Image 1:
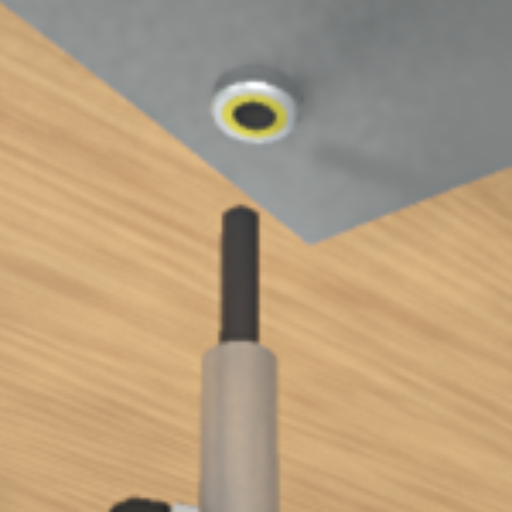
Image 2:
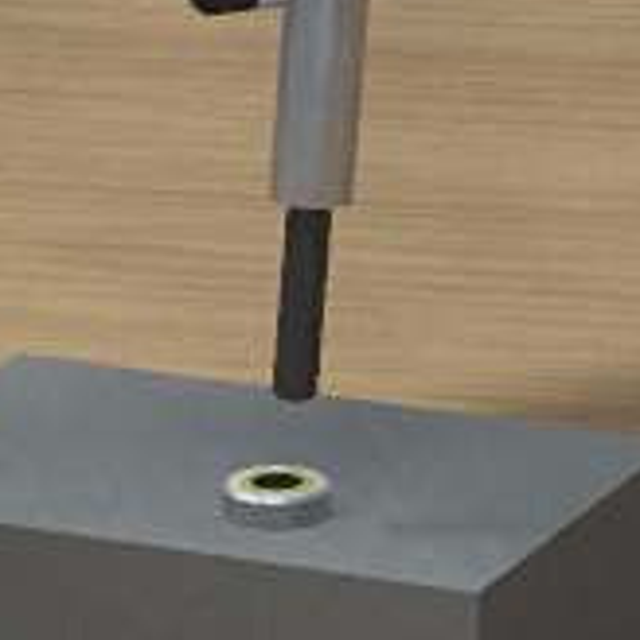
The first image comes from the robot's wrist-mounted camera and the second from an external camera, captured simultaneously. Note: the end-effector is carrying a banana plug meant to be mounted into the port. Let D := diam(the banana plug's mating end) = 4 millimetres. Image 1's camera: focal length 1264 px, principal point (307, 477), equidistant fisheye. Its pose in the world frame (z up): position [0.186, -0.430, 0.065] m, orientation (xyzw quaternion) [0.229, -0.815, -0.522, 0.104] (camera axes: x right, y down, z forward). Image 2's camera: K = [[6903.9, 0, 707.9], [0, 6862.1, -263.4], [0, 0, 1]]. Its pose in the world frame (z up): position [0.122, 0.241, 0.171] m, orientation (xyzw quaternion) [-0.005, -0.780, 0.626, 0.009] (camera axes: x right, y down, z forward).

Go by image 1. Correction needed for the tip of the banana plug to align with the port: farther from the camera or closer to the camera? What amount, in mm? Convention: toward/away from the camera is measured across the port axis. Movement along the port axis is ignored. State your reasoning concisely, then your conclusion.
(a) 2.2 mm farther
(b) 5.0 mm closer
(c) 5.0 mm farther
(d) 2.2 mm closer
Image 1: leading end at (240, 213), port at (254, 116)
Image 2: leading end at (294, 397), port at (276, 481)
Let g be the gap along the axis, d the offset away from image 1's camera, and s the offset to the right in image 1
s ≈ -0.2 mm
In image 1 it looks 10.3 mm out along the axis: 0.75 g + 0.67 d = 10.3
In image 2 it looks 7.3 mm out along the axis: 0.95 g - 0.3 d + 0.11 s = 7.3
Solving: g = 9.3 mm, d = 5.0 mm
=> b
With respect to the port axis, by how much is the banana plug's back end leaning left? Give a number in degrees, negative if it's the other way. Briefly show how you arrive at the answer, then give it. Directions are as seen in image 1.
Leading end at (240, 213)
30 mm back along its center line: (239, 473)
If it were straight, that would be at (209, 472)
The difference has a component of 29.2 px right
At about 10.82 px/mm, that's 29.2 / 10.82 = 2.7 mm
Its back end leans asin(2.7 / 30) = 5° that way, so its leading end points left
=> -5
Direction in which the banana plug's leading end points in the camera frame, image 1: [-0.02, -0.90, 0.43]
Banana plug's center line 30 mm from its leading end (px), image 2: (321, 64)
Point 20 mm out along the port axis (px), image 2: (275, 264)
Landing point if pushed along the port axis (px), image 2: (294, 499)
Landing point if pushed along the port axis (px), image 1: (249, 146)
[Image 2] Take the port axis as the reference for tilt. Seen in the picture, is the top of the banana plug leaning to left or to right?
right
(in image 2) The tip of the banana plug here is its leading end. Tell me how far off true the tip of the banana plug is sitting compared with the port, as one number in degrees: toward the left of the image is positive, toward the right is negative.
5°
